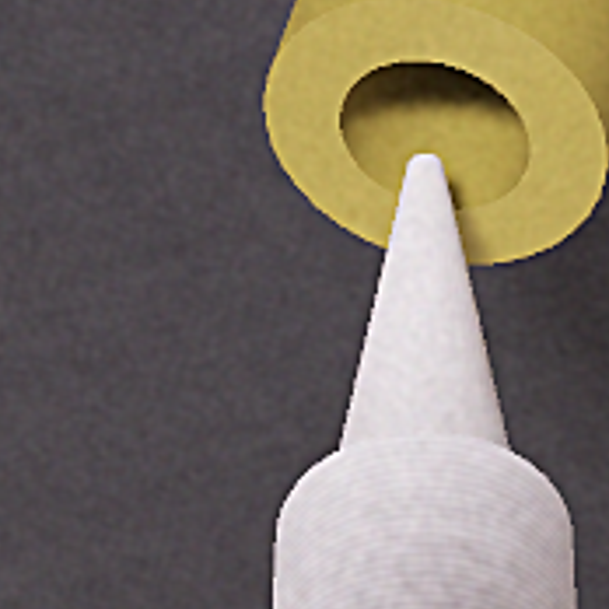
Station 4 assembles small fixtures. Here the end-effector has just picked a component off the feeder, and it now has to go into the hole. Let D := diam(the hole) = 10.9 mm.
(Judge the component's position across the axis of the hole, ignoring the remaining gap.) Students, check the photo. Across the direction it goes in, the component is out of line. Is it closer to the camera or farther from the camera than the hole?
Farther
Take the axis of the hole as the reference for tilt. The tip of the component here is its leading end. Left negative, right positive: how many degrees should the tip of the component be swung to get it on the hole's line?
11°
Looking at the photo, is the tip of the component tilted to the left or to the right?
To the left.
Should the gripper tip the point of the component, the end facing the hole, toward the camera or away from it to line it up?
Toward the camera
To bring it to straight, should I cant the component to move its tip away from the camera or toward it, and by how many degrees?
Tip toward the camera, 10°
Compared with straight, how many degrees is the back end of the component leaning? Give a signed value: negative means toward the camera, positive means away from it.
-10°
